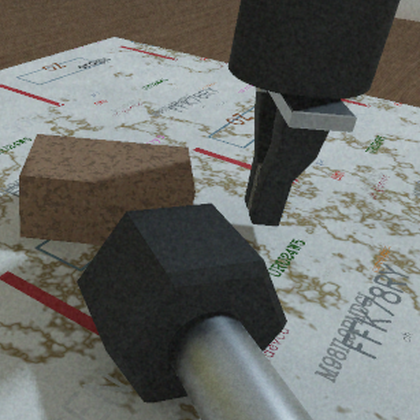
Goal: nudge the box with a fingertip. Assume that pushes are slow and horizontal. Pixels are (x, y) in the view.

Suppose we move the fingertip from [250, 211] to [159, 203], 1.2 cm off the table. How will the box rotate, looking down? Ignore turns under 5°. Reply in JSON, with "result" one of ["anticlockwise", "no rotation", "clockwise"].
{"result": "no rotation"}

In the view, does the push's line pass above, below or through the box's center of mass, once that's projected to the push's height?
Through it

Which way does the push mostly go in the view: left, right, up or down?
left
